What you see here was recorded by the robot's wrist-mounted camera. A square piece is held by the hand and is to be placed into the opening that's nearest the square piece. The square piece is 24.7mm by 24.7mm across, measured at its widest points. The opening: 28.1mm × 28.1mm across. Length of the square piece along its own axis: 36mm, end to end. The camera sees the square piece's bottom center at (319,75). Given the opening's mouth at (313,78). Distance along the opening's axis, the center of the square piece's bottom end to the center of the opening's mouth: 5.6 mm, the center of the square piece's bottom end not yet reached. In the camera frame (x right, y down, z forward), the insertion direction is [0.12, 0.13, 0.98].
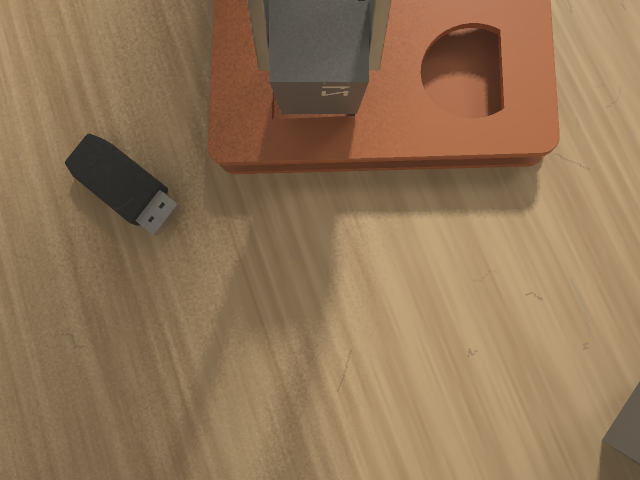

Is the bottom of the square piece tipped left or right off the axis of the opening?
left
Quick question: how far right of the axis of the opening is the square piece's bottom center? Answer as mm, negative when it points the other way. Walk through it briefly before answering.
Bottom at (319,75), opening at (313,78)
Gap along the axis ≈ 5.6 mm
Pushed straight in, it lands at (321,83)
Its miss has a component of 6.4 px right
Scale that way ≈ 2.95 px/mm
Offset = 6.4 / 2.95 = 2.2 mm
Answer: 2.2
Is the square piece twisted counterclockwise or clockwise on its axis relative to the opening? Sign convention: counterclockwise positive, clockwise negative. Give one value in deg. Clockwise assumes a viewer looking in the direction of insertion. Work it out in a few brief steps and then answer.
Across its bottom, its midline runs from (281,75) to (357,75)
Matched to the opening, that would run from (281,75) to (357,75)
So it's rolled about 0°
Answer: 0
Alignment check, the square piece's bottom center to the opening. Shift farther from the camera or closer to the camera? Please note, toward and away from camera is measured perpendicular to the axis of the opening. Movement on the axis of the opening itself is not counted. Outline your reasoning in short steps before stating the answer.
Bottom at (319,75), opening at (313,78)
Gap along the axis ≈ 5.6 mm
Pushed straight in, it lands at (321,83)
Its miss has a component of 7.8 px closer to the camera
Scale that way ≈ 2.74 px/mm
Offset = 7.8 / 2.74 = 2.8 mm
Answer: farther
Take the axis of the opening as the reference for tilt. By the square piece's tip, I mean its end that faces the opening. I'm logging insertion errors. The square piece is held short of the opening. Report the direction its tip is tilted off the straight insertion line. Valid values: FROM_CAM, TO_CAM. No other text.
FROM_CAM
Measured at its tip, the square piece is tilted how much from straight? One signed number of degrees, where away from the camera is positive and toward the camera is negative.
+13°
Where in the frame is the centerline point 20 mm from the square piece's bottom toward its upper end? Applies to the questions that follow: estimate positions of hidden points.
(319,53)
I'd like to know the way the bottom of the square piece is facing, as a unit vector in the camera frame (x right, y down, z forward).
[0.00, -0.06, 1.00]
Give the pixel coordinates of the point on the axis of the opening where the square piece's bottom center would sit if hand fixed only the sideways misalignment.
(310,69)
